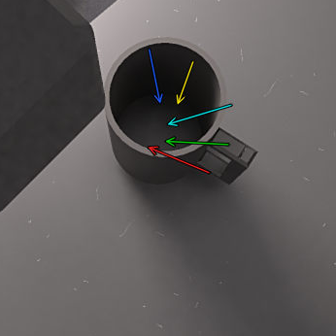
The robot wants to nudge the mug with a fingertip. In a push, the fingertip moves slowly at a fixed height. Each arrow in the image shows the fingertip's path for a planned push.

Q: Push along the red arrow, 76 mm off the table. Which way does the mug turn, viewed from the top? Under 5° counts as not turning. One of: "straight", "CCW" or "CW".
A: CW
